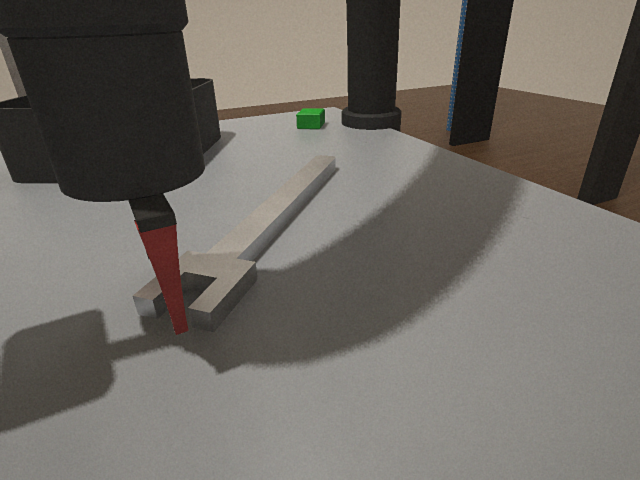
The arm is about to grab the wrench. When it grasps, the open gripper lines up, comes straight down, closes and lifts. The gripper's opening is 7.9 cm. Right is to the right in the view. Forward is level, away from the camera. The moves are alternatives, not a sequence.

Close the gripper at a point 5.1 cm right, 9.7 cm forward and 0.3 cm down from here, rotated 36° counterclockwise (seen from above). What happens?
It's held firmly, and lifts cleanly.

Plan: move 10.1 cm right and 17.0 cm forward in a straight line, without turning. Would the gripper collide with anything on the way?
Yes

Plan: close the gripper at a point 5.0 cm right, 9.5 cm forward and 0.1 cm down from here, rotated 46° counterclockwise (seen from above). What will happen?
It's held firmly, and lifts cleanly.

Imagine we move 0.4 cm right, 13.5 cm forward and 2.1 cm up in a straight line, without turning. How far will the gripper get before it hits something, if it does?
About 0.9 cm

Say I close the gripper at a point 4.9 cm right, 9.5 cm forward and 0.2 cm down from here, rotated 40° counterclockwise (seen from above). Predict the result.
It's held firmly, and lifts cleanly.

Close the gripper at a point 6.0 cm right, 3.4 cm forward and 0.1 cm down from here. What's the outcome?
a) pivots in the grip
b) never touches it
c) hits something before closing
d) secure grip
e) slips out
c

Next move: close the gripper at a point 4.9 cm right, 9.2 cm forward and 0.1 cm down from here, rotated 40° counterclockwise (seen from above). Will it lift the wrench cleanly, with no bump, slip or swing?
Yes

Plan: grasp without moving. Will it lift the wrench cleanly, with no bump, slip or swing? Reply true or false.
false

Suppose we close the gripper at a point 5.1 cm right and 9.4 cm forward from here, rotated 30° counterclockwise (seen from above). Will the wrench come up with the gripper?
Yes.
